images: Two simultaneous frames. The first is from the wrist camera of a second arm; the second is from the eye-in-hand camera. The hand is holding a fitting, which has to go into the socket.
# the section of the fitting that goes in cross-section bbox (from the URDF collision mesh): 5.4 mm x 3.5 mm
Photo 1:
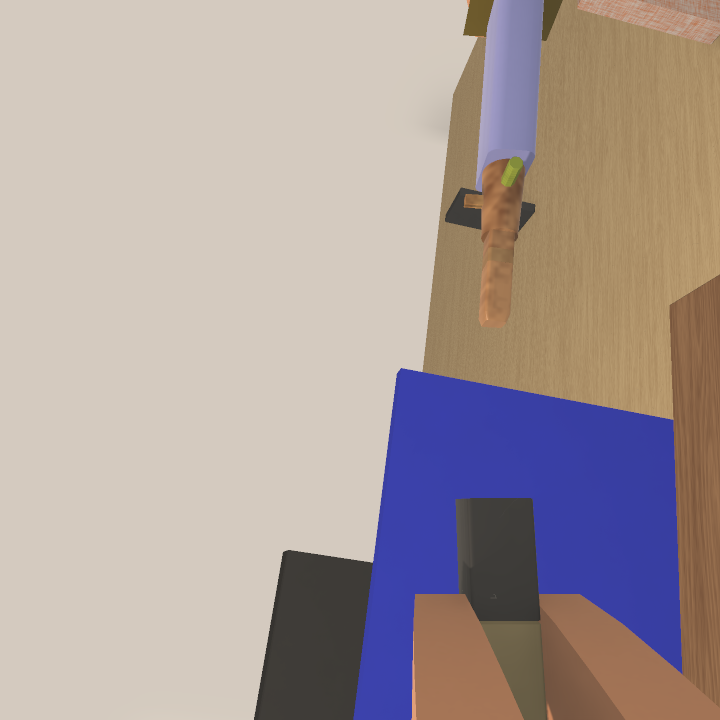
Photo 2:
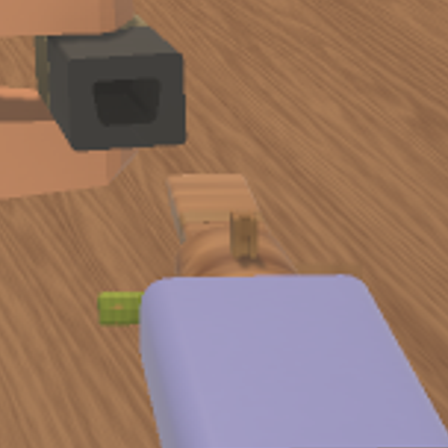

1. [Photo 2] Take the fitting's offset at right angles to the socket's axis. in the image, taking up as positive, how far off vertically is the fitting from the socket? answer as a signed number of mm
-1.7 mm
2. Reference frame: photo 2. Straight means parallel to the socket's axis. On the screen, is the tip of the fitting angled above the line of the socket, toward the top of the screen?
Yes
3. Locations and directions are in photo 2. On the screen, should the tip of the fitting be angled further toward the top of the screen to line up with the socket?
No
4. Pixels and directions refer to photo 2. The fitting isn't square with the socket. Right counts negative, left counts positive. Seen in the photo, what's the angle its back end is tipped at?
4.2°
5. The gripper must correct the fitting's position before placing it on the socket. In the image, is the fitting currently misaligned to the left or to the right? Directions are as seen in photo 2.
To the right
